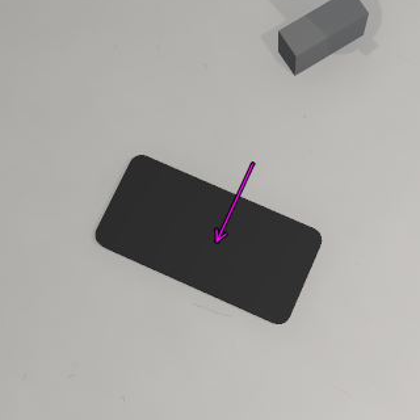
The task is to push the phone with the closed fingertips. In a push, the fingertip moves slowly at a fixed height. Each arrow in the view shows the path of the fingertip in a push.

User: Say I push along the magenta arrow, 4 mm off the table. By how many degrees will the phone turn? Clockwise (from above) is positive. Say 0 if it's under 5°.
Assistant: 18
